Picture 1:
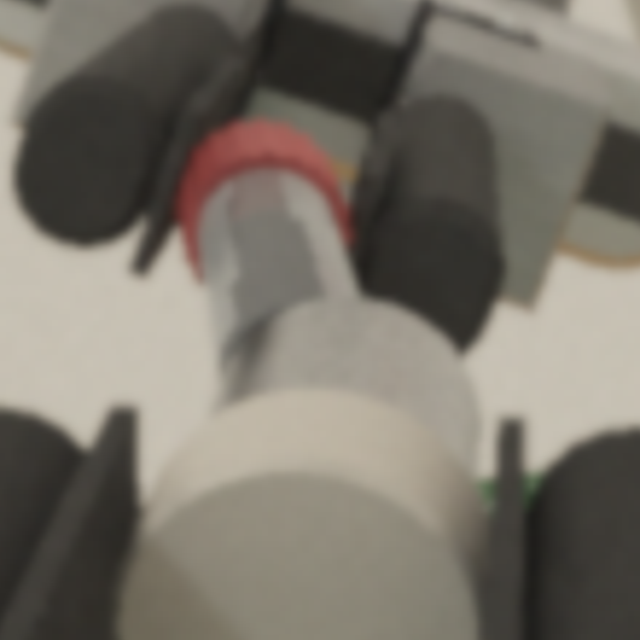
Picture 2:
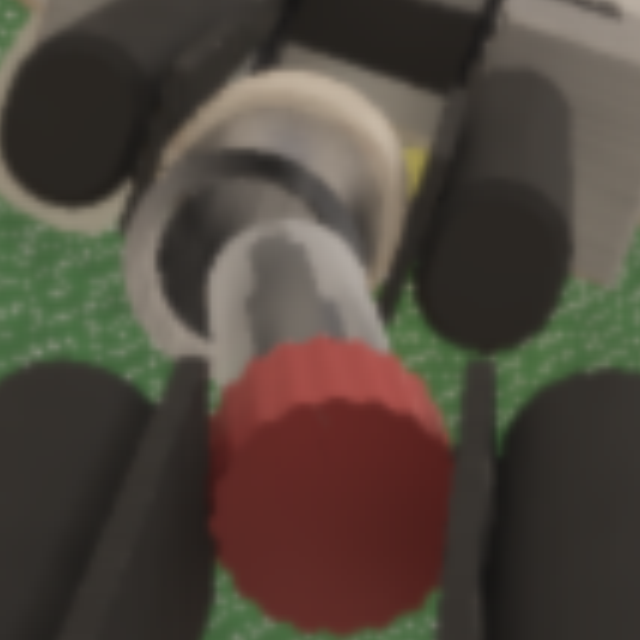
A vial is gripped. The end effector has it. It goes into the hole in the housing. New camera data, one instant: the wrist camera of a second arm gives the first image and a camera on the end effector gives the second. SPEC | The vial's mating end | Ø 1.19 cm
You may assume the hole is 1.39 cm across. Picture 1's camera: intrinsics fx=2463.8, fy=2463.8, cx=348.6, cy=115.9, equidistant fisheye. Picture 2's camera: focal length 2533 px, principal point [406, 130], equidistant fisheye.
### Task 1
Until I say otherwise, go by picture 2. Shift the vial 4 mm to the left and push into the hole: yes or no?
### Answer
No. Tilt the vial's rear end 10° to the left and 3° toward the top of the picture, pivoting on its tip. Then make that move, and slide it straight in.
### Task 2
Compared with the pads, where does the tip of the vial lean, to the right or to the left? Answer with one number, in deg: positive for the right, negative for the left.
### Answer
-10
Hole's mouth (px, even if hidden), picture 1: [347, 426]
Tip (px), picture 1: [300, 375]
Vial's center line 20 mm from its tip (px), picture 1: [280, 291]
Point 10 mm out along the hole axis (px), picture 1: [358, 378]
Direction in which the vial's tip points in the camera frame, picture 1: [0.10, 0.24, -0.97]
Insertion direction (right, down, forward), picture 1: [-0.08, 0.23, -0.97]
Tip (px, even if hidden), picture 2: [285, 292]
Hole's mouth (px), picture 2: [242, 267]
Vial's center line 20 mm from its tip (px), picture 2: [305, 372]
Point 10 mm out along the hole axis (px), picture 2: [225, 295]
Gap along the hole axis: 7 mm
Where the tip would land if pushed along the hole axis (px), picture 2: [295, 271]
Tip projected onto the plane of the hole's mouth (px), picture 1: [290, 410]
